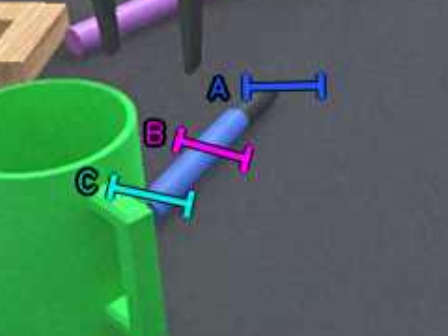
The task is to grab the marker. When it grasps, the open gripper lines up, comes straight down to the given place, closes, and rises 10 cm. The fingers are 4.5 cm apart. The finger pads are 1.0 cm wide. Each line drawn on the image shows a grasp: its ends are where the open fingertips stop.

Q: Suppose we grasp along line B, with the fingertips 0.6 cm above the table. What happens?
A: It's held firmly, and lifts cleanly.
